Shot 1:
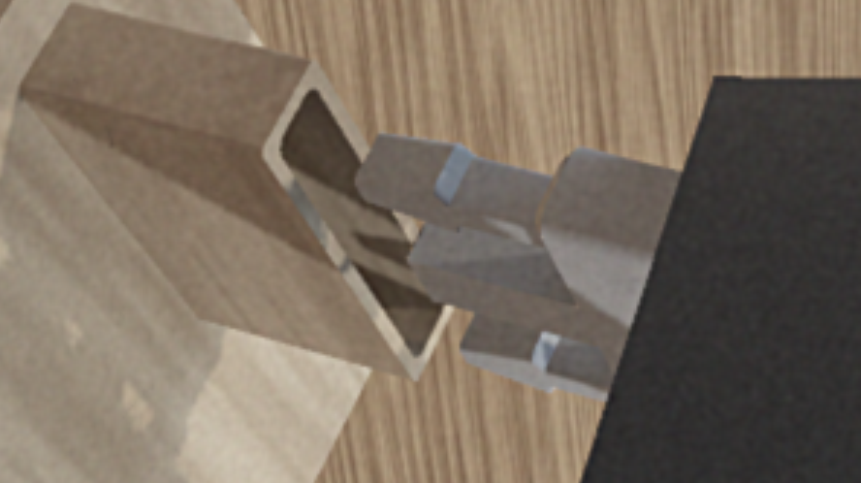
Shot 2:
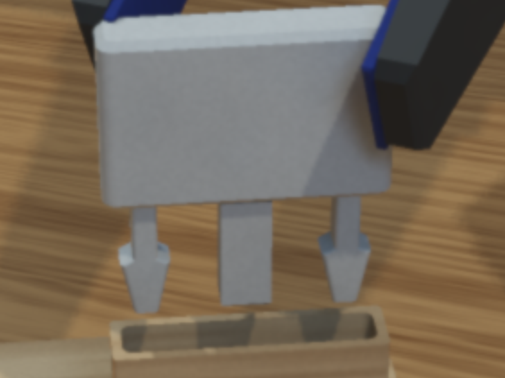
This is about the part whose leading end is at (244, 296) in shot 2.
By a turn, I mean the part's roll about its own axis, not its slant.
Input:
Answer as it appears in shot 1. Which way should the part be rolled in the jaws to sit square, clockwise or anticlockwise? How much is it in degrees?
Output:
Clockwise, 28.8°

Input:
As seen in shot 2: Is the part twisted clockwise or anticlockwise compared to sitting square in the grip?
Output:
Anticlockwise

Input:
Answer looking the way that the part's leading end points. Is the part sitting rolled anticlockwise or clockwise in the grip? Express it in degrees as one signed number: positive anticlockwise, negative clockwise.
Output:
28.8
